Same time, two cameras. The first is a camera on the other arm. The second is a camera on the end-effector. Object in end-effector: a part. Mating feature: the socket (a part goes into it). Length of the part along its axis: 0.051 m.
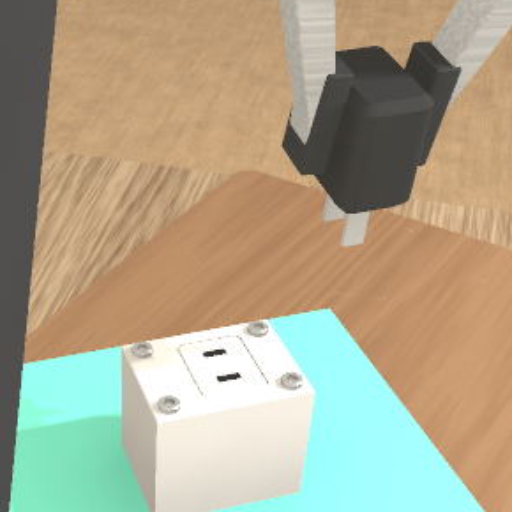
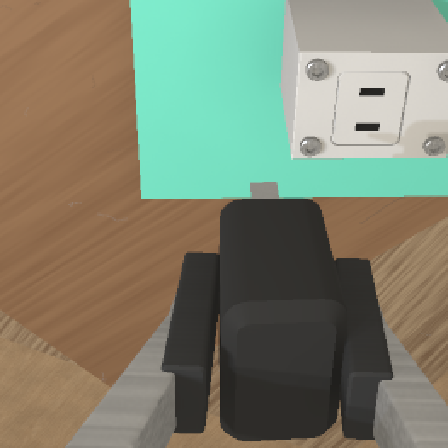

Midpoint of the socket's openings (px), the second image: (369,109)
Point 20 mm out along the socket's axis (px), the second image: (384,148)

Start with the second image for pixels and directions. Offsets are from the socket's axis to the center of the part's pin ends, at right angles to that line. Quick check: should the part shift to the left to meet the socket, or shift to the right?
It should shift to the right.

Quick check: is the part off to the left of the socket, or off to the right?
It's off to the left.
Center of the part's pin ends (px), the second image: (262,205)
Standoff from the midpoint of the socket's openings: 42.5 mm
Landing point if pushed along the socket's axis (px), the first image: (324,344)
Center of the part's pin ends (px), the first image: (342,231)
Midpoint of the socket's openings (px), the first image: (221,365)

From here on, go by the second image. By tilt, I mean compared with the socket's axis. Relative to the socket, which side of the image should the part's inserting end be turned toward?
Right
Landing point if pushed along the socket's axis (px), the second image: (254,110)
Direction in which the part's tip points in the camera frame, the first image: [0.01, 0.70, 0.71]

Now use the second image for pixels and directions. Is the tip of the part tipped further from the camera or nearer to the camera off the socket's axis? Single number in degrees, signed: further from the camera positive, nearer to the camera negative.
5

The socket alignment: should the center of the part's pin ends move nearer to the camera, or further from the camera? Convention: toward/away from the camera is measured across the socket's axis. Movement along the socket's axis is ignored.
Further
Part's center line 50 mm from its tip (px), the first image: (374,77)
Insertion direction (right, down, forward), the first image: [0.02, 0.77, 0.64]
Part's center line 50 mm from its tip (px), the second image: (283,378)

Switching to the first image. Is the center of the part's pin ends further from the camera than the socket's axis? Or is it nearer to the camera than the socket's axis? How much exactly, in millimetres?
Further, 16.1 mm

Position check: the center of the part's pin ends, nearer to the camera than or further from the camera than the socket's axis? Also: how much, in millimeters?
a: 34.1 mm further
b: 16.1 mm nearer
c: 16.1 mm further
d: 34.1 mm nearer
c
